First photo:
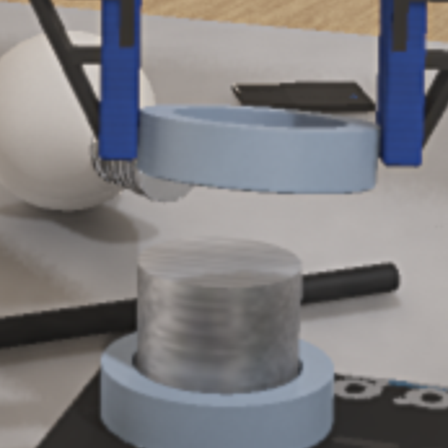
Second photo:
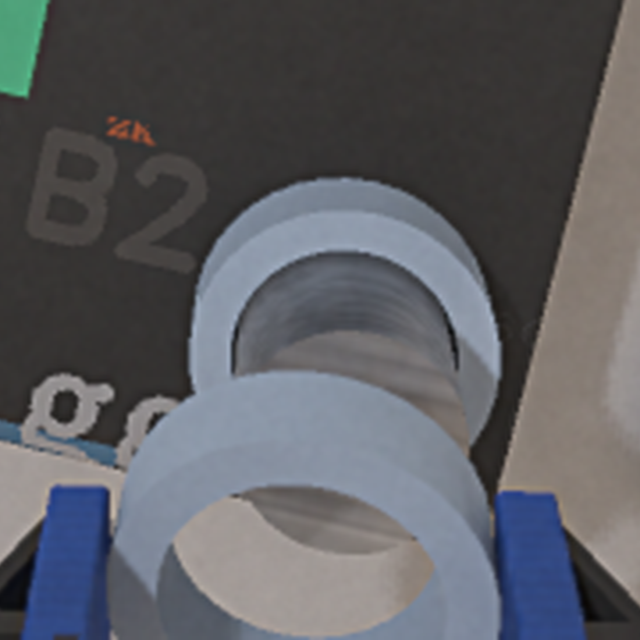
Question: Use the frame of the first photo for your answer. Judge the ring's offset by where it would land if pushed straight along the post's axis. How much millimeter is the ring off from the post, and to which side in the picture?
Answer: 4 mm to the right
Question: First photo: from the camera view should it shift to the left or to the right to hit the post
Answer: to the left
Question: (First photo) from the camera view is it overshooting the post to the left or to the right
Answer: to the right
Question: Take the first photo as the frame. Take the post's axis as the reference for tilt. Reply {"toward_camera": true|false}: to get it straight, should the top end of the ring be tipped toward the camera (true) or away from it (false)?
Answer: {"toward_camera": true}
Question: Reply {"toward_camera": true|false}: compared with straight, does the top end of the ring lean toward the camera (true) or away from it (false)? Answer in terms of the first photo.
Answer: {"toward_camera": false}
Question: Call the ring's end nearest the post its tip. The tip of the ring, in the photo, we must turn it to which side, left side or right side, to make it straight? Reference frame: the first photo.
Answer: right
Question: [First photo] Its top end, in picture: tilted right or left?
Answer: right
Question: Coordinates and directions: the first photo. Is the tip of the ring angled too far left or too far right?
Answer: Too far left
